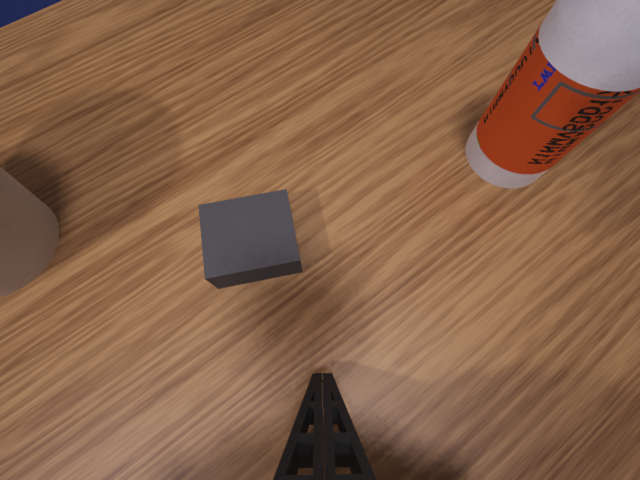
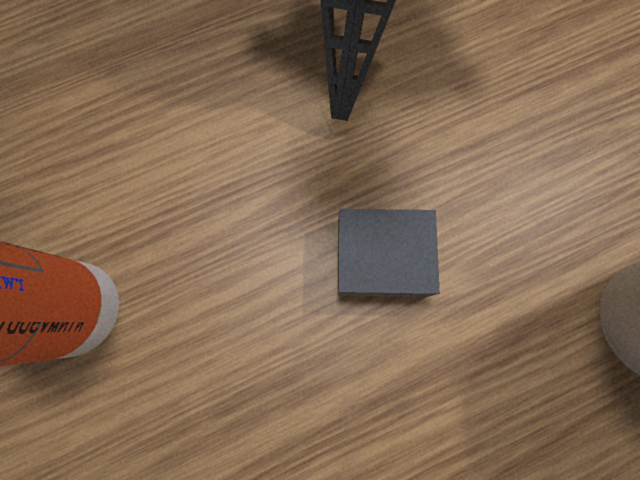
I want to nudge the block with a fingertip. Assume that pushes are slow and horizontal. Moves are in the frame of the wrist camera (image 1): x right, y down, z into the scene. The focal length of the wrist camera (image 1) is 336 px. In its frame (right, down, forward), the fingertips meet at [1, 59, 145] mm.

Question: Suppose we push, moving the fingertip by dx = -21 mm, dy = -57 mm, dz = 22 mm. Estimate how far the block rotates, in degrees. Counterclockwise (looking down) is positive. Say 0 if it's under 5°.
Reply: 16

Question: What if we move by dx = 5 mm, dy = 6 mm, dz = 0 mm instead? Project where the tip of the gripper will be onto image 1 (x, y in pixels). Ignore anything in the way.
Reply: [334, 390]
